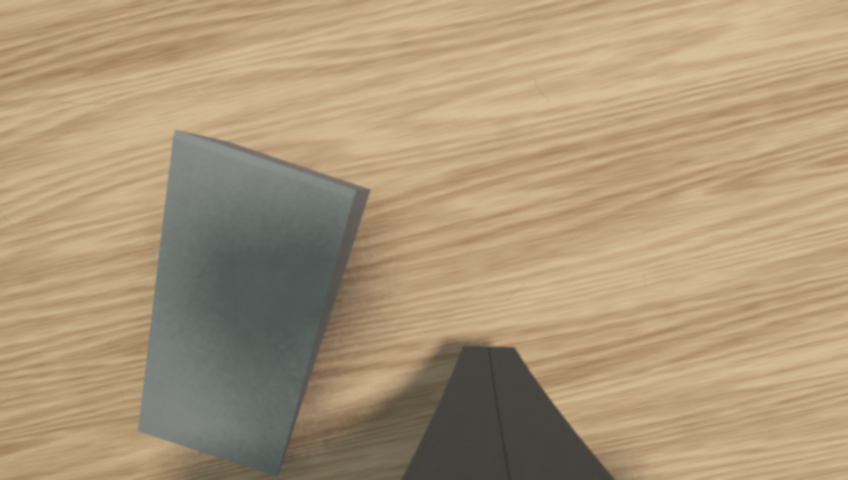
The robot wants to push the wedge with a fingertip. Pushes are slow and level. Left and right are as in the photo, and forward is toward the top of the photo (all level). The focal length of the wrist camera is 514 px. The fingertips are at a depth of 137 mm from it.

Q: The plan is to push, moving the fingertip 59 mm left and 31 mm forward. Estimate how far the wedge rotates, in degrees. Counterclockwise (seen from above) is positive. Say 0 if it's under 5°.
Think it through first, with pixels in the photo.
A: The push goes from (486, 361) to (261, 245).
In the photo, it goes mostly left.
The center of mass is at (254, 278). Projected to the push's height, it's at (249, 281).
The push's line passes above the center of mass.
Pushing left, above the center of mass, turns it counterclockwise.
Answer: 19

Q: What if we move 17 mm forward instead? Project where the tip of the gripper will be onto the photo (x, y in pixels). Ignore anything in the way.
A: (487, 297)

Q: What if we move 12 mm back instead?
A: (486, 406)
